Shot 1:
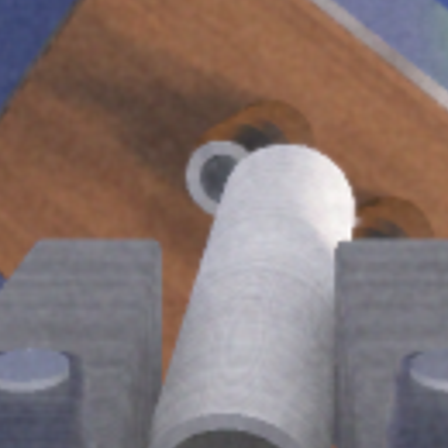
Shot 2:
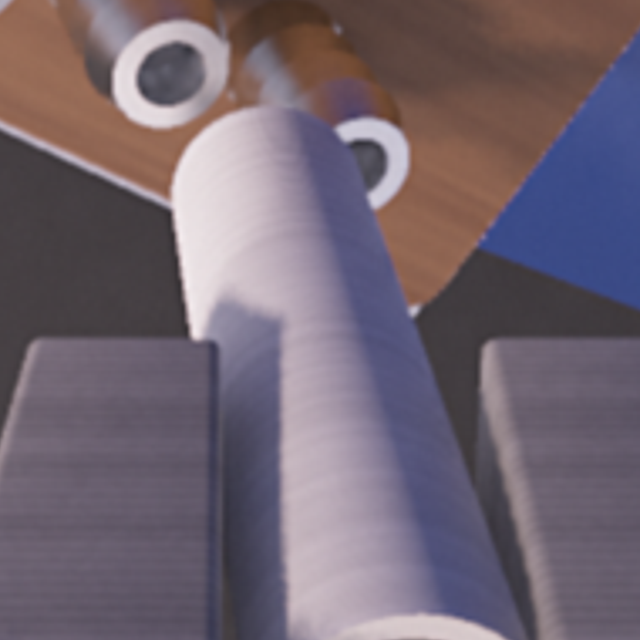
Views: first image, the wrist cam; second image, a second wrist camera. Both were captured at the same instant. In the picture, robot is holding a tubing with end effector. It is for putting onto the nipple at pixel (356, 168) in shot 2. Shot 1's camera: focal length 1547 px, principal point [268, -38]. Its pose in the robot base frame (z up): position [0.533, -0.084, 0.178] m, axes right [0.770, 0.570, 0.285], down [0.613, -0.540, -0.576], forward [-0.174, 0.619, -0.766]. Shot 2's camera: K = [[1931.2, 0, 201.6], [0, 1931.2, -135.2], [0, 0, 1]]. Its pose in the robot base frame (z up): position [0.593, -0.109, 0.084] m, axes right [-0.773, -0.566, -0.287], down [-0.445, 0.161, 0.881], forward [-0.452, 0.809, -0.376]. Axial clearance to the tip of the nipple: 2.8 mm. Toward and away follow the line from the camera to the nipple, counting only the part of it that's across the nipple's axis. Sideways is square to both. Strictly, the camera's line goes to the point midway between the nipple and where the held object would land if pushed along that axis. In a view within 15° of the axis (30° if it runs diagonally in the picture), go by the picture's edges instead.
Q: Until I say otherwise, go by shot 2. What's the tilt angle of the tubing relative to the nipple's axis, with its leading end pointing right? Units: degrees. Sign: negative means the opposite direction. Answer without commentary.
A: 7
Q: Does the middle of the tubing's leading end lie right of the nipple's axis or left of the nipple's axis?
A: Left
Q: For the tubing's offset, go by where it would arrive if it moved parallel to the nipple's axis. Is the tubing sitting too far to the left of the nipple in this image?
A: Yes
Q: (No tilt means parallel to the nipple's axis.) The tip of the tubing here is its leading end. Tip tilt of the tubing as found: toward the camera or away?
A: As found, the tip is tilted 12° away from the camera.
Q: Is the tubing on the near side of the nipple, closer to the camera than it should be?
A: Yes
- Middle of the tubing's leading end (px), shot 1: [287, 205]
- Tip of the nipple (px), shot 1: [223, 179]
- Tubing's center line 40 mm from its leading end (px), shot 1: [245, 421]
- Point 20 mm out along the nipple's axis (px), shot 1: [147, 233]
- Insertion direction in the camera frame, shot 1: [0.29, -0.10, 0.95]
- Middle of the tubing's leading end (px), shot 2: [267, 191]
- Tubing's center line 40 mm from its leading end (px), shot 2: [365, 585]
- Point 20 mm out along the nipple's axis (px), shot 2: [477, 346]
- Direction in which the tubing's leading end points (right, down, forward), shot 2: [-0.08, -0.29, 0.95]
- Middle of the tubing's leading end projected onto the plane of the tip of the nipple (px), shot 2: [254, 169]
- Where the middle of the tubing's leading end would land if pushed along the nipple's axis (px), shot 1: [295, 198]
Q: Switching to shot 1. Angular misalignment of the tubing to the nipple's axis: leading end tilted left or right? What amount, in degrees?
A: Left, 12°
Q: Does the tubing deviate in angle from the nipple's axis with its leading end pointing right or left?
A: Left
